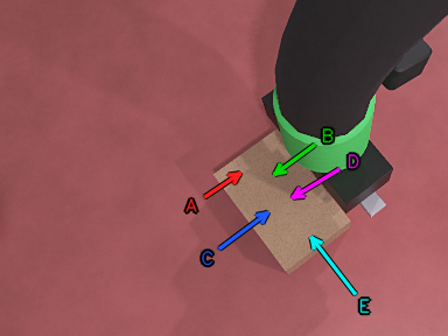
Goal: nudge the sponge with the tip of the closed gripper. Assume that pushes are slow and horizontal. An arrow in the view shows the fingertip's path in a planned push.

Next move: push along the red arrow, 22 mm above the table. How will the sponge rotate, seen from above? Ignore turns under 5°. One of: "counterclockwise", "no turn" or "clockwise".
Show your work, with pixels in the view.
The push goes from (205, 196) to (239, 173).
In the view, it goes mostly right.
The center of mass is at (282, 201).
The push's line passes above the center of mass.
Pushing right, above the center of mass, turns it clockwise.
Answer: clockwise
